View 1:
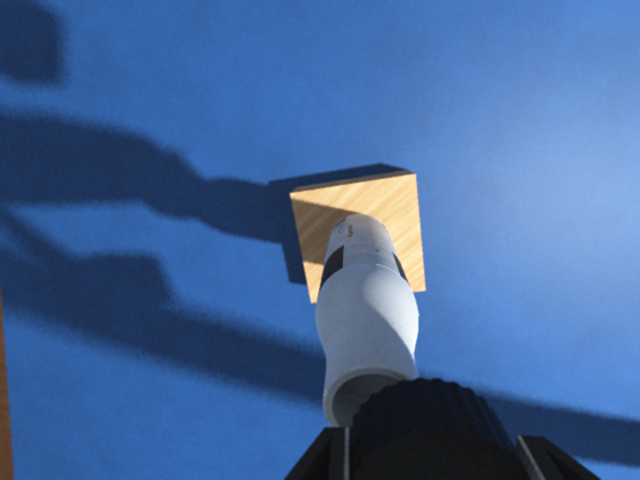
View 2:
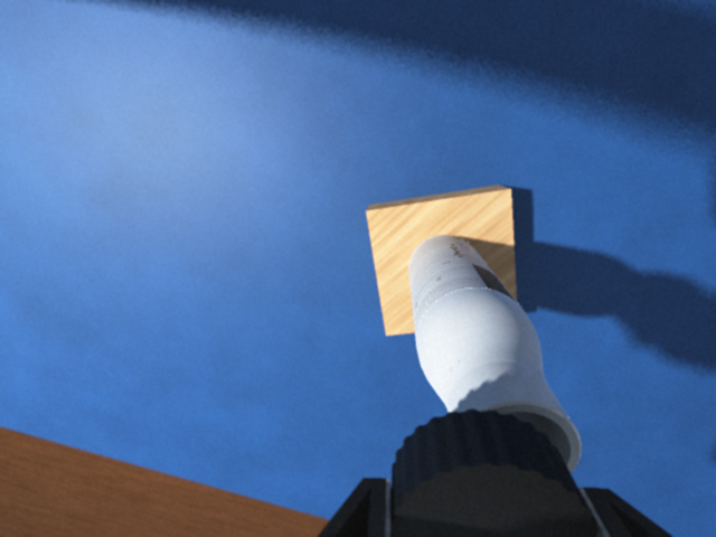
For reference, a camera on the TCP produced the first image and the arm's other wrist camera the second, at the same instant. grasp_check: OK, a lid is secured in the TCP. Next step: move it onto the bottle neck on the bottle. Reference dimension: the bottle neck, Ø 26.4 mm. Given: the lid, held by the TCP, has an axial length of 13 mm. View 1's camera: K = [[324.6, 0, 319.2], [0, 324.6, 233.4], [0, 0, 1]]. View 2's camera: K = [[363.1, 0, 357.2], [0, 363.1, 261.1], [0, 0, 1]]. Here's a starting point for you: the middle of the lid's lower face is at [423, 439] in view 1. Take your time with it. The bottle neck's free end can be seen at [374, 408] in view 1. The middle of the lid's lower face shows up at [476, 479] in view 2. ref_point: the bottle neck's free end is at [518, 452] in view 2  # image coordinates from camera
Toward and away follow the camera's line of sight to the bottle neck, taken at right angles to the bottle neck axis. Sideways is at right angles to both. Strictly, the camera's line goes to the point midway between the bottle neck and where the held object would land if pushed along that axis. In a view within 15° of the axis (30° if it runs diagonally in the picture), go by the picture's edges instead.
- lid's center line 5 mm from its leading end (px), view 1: [428, 459]
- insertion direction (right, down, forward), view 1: [0.09, -0.29, 0.95]
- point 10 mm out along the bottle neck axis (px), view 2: [535, 493]
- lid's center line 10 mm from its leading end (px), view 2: [487, 528]
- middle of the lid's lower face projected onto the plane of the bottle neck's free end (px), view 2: [468, 449]
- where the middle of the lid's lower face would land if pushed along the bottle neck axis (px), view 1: [416, 411]
